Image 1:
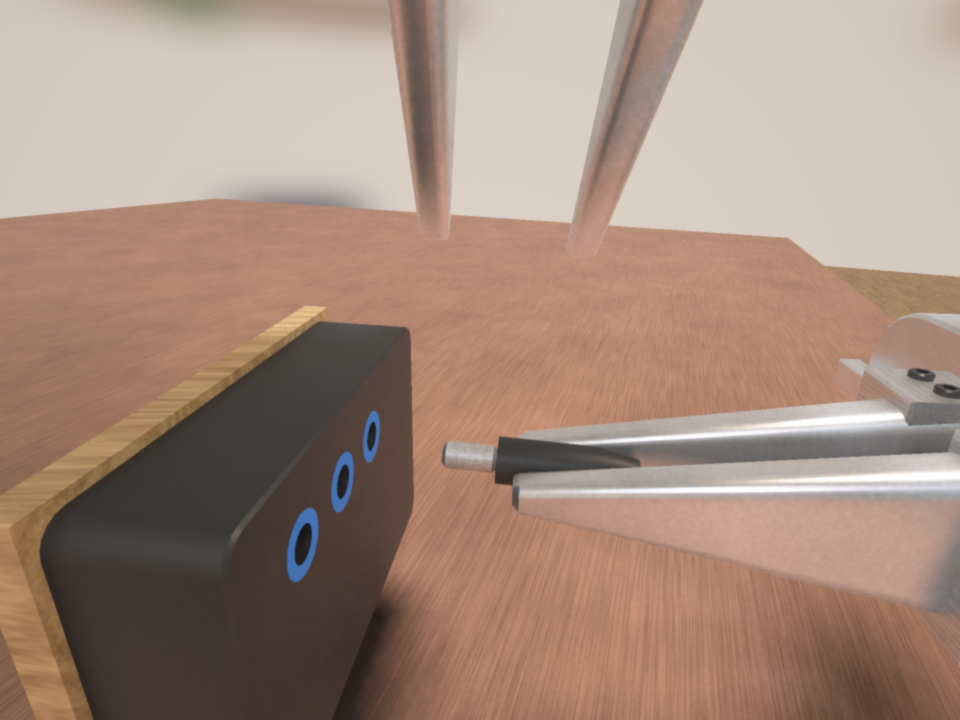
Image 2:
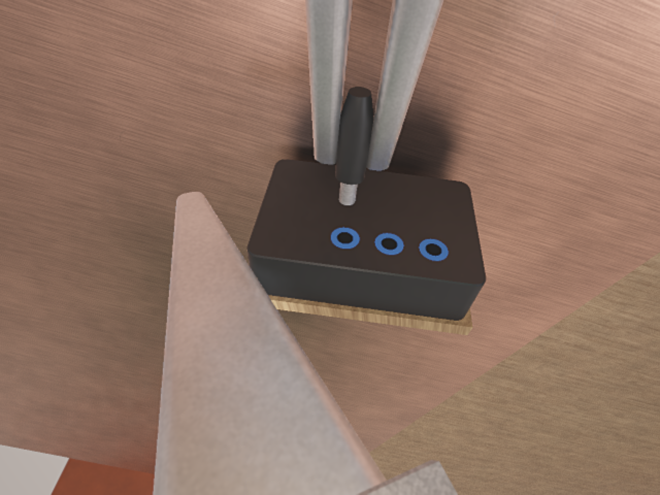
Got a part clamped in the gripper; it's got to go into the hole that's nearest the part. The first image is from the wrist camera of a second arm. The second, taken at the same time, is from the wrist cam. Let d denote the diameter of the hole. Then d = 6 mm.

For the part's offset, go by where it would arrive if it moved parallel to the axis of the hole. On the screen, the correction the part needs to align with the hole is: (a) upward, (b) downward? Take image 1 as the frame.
(a) upward
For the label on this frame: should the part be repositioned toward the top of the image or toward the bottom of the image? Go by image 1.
Top
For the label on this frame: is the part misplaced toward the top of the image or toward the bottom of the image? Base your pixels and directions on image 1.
Bottom
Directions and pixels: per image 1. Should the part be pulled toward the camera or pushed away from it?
pulled
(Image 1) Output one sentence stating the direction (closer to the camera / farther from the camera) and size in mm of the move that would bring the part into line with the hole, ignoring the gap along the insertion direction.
Move it 2.6 mm closer to the camera.
